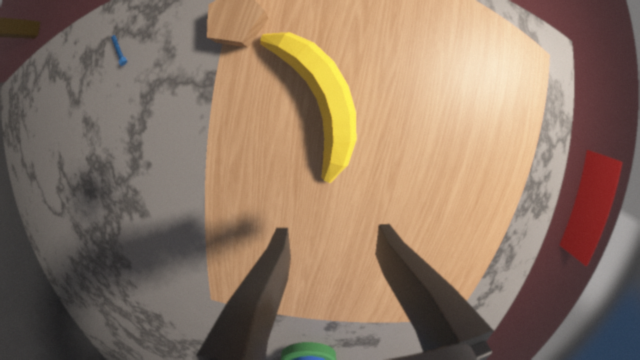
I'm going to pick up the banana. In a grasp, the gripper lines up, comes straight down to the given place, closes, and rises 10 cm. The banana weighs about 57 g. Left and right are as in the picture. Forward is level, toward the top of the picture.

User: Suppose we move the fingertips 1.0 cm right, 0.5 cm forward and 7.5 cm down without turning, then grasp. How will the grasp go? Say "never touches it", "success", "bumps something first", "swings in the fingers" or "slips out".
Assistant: never touches it
